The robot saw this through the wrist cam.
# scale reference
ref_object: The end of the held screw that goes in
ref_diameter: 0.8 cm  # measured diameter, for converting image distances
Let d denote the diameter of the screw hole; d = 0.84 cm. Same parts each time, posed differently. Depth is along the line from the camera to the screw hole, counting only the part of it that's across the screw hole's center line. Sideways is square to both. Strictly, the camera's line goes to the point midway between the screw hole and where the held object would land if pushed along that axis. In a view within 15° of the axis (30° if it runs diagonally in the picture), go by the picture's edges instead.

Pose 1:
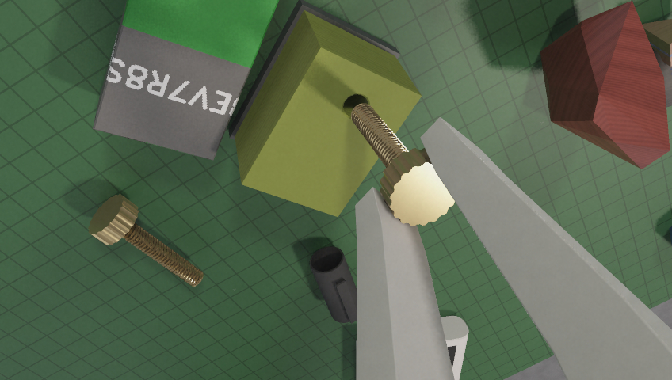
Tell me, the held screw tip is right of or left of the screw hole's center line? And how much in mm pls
0.7 mm right
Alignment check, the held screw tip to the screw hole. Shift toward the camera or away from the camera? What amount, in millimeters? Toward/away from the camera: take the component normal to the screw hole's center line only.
1.6 mm toward
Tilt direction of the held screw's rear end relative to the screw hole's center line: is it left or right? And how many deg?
6 degrees right
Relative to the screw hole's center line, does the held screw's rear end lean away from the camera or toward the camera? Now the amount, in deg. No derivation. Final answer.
3 degrees toward
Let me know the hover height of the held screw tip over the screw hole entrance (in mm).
2.8

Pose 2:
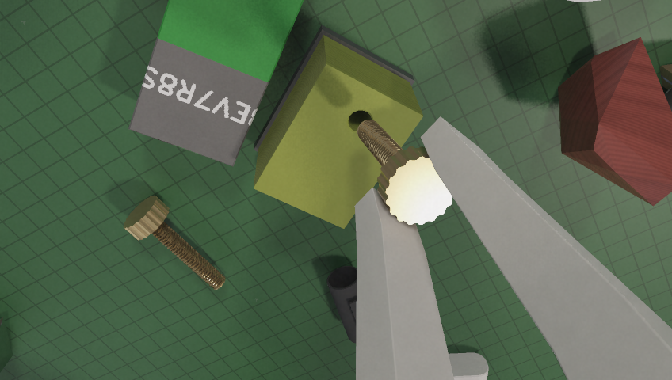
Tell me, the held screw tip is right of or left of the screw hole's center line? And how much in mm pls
2.1 mm right
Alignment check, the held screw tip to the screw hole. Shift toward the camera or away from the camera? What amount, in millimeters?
2.8 mm away
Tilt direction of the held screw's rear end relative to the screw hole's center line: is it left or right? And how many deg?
11 degrees right
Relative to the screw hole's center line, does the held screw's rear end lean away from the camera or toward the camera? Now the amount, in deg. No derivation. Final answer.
6 degrees toward
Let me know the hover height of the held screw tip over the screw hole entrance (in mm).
13.1

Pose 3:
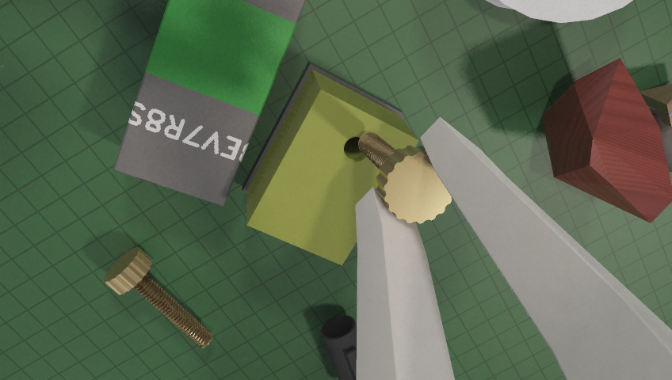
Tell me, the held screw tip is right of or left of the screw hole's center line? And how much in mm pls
4.9 mm right
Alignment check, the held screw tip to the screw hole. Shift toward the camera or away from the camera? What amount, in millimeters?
2.1 mm away
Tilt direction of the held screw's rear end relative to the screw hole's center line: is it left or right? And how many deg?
6 degrees right
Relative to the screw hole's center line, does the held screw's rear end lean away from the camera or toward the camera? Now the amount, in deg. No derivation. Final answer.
3 degrees toward
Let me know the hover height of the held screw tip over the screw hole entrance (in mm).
6.4

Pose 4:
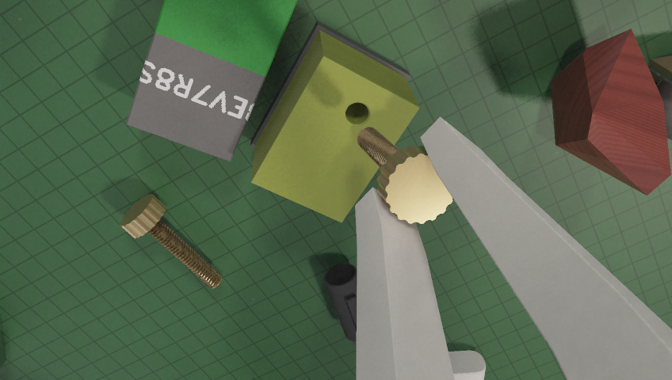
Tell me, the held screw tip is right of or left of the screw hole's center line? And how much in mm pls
1.5 mm right
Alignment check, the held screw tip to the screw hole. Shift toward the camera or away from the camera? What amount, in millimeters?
1.8 mm toward
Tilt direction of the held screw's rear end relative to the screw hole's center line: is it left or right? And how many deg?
11 degrees right
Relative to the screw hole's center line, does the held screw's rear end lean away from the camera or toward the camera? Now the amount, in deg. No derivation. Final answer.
8 degrees toward
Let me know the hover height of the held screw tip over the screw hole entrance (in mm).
16.6

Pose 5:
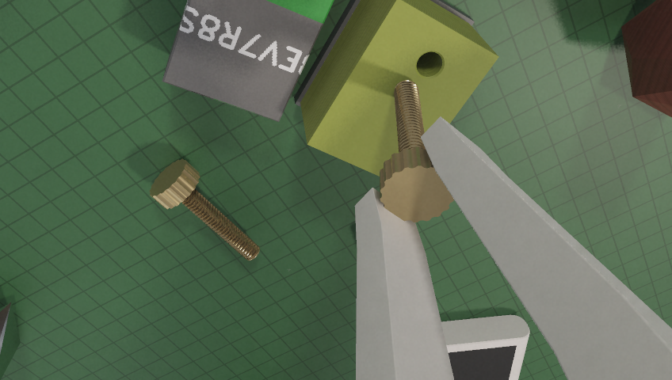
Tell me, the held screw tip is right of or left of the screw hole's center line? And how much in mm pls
10.2 mm left
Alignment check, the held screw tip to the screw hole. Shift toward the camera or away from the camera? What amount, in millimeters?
2.9 mm toward
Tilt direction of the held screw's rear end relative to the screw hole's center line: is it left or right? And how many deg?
11 degrees left
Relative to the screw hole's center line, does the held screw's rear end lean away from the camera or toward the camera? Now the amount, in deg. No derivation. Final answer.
1 degree away
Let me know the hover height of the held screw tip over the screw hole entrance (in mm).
0.8

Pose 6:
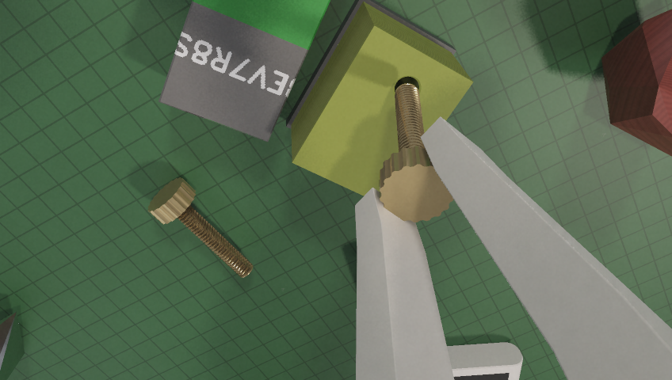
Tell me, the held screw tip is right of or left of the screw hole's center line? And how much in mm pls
0.7 mm left
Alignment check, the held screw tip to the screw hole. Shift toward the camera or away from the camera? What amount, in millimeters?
2.0 mm away
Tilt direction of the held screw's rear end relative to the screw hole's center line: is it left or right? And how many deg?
9 degrees left
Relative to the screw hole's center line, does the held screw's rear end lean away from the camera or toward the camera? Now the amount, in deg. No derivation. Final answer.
4 degrees away
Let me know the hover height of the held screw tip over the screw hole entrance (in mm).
7.6

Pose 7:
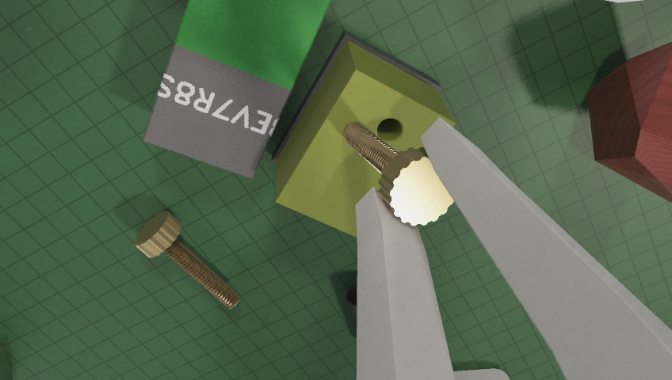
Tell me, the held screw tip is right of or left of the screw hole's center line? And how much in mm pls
11.3 mm left
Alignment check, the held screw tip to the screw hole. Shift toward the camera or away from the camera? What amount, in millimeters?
3.6 mm away
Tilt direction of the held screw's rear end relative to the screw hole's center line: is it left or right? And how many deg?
16 degrees right
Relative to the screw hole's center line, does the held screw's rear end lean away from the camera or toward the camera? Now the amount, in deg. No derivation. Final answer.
3 degrees toward
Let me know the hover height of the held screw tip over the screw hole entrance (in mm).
2.1

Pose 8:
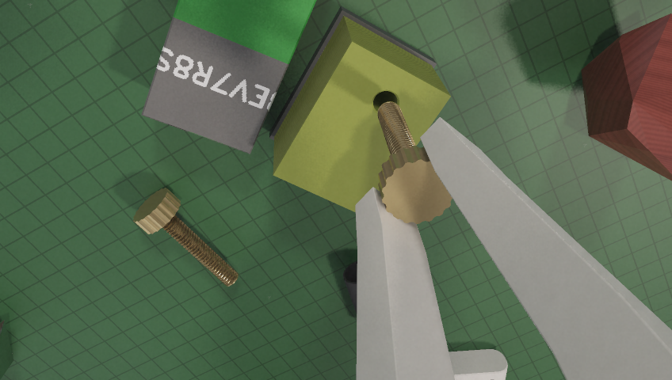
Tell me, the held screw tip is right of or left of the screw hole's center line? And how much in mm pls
0.0 mm
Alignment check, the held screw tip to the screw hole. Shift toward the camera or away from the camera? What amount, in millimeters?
0.0 mm
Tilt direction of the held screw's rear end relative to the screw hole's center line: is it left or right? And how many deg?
0 degrees
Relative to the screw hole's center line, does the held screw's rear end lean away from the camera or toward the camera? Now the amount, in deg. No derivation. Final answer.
0 degrees
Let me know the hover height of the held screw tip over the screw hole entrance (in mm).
7.6
